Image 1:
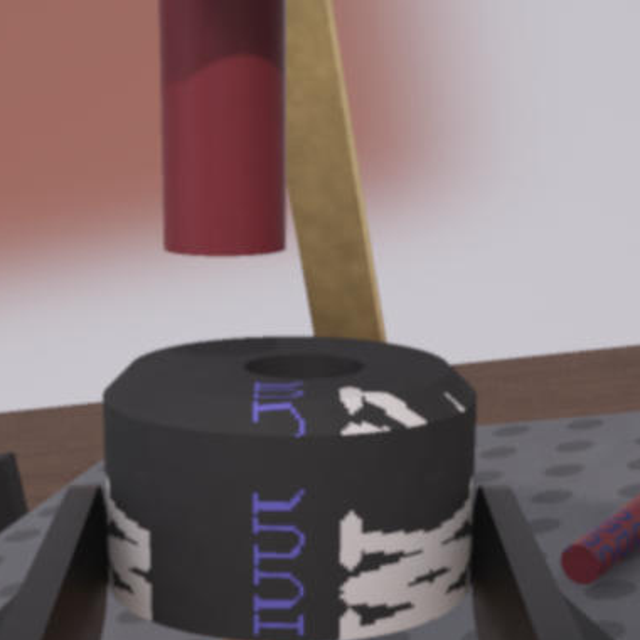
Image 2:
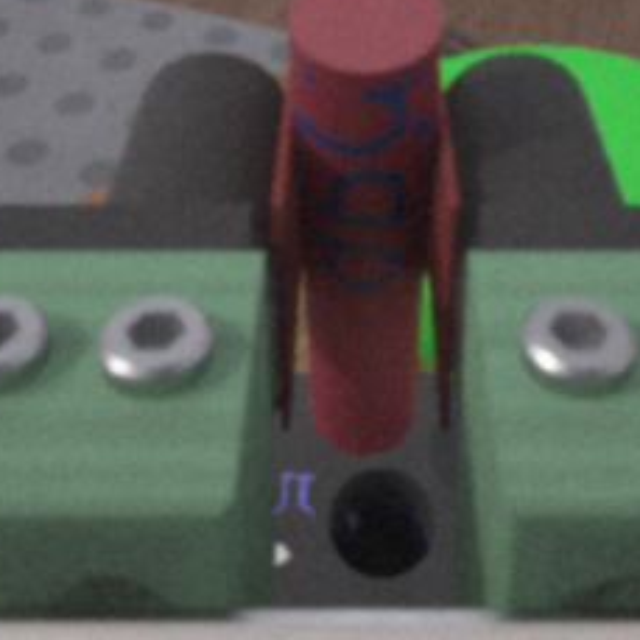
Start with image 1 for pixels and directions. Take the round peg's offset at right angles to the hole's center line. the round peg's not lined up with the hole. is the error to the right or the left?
to the left

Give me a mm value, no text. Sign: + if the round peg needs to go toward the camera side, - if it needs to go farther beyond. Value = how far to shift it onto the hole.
-2.1

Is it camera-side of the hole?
Yes.
